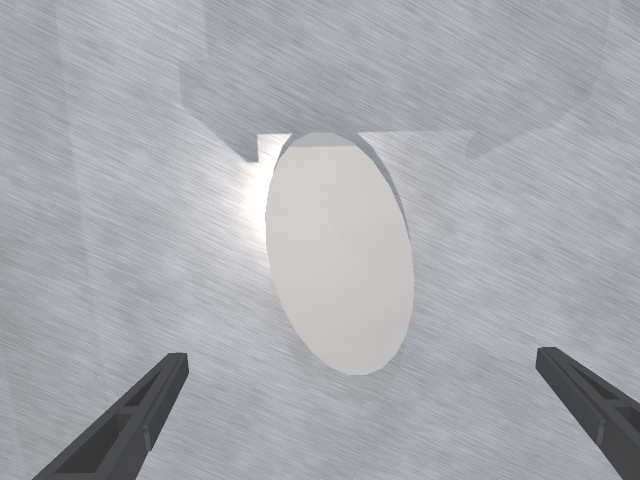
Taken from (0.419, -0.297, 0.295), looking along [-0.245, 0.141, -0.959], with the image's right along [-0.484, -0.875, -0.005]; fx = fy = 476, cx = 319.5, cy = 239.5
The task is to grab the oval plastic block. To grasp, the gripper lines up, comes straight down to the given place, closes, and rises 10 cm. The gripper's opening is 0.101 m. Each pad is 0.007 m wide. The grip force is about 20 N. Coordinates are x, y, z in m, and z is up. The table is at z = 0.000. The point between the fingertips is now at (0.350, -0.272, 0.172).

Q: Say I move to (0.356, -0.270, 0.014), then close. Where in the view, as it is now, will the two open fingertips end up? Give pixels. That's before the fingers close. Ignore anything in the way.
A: (249, 218) and (415, 215)

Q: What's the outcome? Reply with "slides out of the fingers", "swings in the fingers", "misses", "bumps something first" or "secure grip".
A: secure grip

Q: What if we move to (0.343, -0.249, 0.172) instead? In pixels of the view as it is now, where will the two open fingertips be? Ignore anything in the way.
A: (136, 413) and (471, 409)

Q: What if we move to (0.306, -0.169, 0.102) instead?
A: (99, 447) and (307, 444)

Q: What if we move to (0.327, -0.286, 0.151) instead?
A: (275, 364) and (572, 359)
